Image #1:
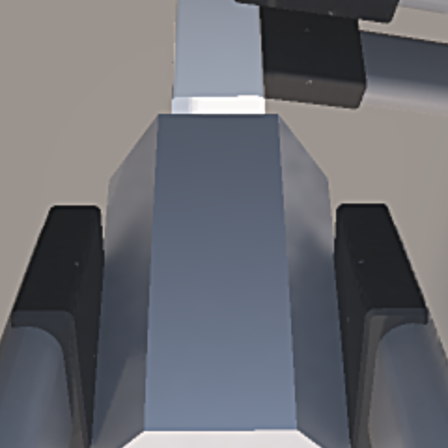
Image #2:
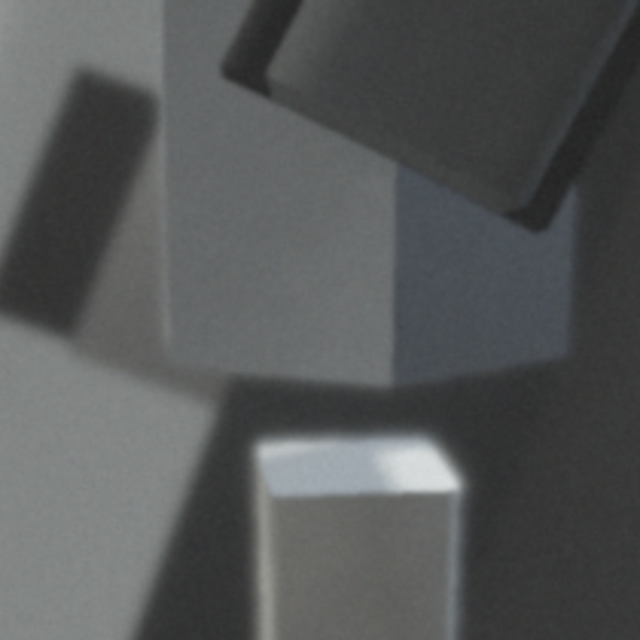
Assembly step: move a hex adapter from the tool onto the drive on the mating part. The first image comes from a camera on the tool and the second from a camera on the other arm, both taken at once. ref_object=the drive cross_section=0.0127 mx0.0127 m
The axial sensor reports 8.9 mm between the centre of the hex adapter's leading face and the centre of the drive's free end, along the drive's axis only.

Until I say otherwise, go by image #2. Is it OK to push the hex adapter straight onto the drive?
Yes. It's lined up and straight, so slide it straight on.
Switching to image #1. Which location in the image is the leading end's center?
(218, 177)
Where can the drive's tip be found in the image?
(218, 128)
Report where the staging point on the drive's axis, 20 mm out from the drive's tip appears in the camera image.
(218, 244)
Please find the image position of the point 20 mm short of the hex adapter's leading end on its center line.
(219, 305)
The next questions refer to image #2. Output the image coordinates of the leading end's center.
(355, 339)
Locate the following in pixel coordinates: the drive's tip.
(354, 465)
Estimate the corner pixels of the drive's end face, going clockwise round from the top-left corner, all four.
(256, 443), (426, 437), (462, 489), (271, 496)
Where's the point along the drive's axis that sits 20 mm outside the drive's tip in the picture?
(356, 178)
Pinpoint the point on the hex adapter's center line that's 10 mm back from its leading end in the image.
(356, 194)
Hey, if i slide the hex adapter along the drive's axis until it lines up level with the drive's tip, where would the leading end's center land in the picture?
(354, 465)
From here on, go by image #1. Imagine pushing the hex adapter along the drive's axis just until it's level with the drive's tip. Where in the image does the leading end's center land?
(218, 128)
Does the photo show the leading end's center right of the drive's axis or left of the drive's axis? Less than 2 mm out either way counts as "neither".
neither
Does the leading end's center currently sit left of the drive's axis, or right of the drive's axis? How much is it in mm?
0 mm
